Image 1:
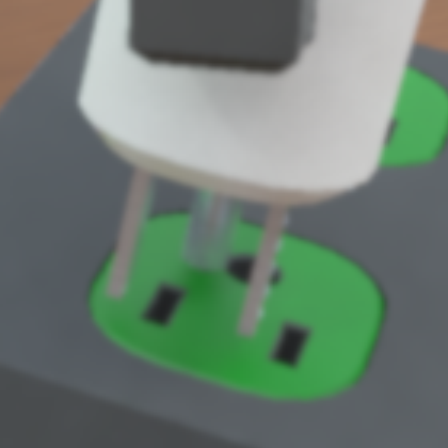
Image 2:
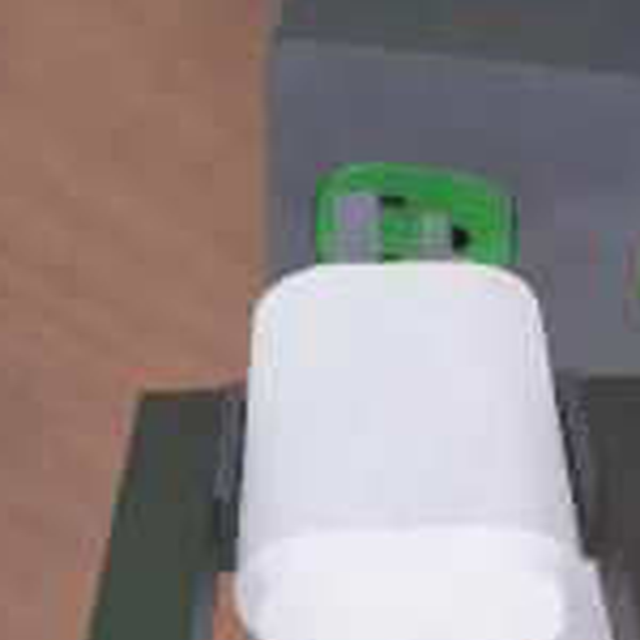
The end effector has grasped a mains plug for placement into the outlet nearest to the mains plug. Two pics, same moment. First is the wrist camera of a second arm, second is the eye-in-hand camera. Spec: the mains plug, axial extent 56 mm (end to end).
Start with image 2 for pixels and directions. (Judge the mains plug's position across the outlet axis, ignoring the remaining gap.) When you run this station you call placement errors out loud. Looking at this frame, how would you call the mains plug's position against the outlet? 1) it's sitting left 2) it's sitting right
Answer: 1
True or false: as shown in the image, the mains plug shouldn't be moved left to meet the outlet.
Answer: True
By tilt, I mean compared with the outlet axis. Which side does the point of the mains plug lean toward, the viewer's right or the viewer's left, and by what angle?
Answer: The viewer's left, 8°
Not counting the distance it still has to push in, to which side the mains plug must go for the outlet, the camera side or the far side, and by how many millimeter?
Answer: To the far side, 4 mm.
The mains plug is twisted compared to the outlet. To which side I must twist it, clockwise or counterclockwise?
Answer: Clockwise
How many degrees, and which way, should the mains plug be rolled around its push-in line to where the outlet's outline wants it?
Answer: 4° clockwise.
